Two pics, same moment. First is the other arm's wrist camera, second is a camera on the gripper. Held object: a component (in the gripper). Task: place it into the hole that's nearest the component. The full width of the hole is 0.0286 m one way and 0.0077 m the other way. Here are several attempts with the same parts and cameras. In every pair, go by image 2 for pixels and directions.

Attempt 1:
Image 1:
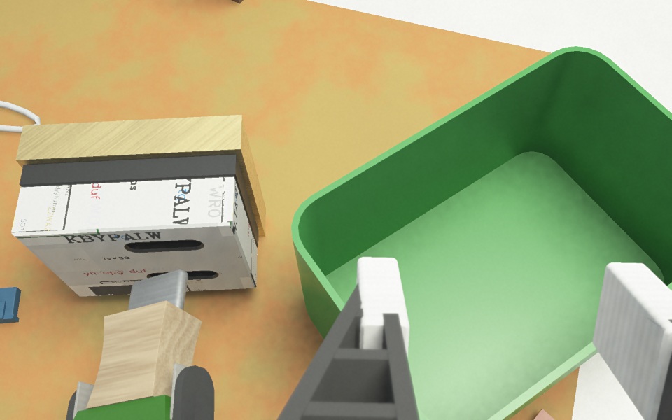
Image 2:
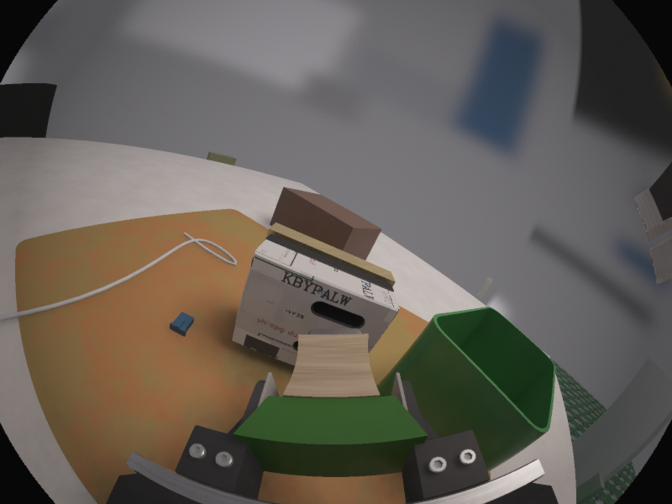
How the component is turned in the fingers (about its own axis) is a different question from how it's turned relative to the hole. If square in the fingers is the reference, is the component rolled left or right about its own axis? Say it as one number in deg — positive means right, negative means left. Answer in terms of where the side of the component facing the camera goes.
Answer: 0

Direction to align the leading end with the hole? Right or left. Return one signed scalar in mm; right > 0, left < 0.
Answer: 1.7

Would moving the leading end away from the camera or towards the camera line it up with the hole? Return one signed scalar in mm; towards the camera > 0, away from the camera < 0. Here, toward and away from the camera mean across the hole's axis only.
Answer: 1.2

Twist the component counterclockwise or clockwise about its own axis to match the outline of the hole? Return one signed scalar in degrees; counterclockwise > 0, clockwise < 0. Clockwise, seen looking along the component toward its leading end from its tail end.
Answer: -26
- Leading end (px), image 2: [334, 332]
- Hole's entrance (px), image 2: [338, 315]
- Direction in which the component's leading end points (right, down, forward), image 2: [0.01, -0.25, 0.97]

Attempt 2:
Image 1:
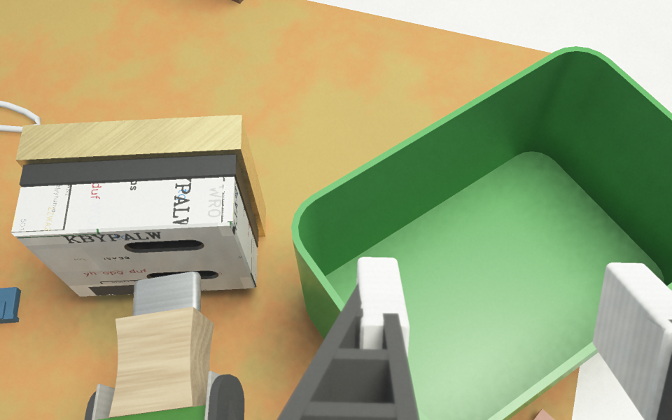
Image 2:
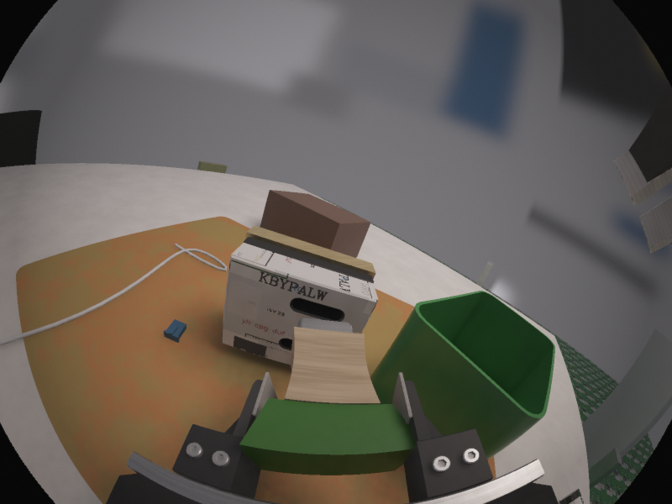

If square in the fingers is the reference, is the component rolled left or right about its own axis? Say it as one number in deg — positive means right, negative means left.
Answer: 12

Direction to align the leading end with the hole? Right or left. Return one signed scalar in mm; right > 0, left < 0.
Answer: -4.4

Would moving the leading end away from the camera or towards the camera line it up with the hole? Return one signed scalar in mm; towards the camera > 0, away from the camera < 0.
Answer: -3.4

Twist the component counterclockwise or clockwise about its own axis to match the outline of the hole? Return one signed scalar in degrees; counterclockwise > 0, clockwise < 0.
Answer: -9
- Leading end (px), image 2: [325, 323]
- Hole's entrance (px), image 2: [317, 310]
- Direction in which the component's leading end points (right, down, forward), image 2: [-0.05, -0.38, 0.92]
